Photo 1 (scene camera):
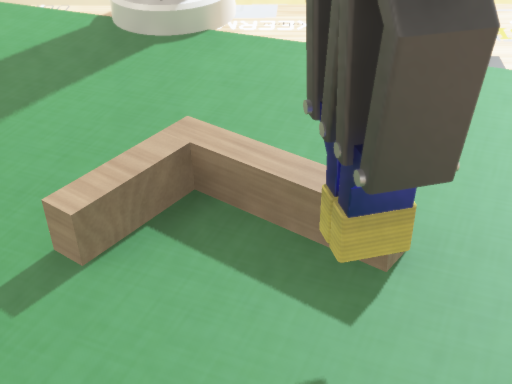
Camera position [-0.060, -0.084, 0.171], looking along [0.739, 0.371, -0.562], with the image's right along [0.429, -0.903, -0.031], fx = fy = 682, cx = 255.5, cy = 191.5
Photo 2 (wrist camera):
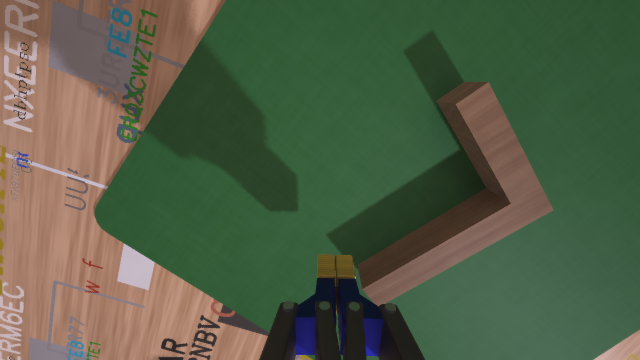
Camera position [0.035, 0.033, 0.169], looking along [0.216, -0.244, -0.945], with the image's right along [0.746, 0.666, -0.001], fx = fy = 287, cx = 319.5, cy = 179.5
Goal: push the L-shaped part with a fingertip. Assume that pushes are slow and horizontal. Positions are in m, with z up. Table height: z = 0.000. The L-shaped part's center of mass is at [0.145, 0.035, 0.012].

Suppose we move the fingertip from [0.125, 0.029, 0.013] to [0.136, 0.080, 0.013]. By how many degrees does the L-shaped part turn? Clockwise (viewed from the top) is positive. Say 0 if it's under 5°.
15
